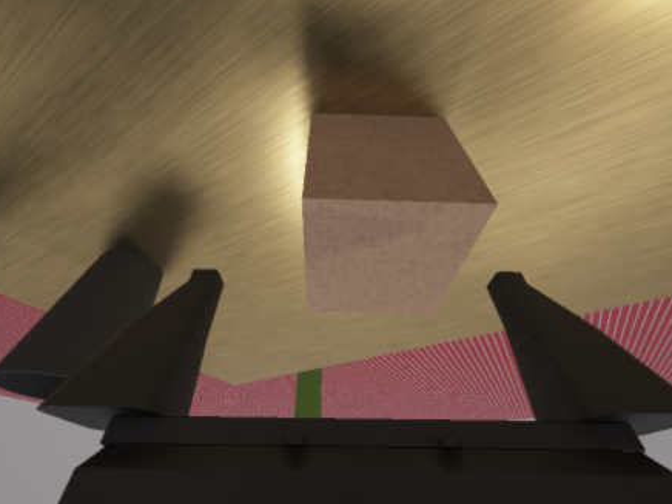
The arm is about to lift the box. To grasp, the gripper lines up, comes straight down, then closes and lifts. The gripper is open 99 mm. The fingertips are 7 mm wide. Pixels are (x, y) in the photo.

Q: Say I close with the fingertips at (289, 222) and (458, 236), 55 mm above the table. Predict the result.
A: It's held firmly, and lifts cleanly.
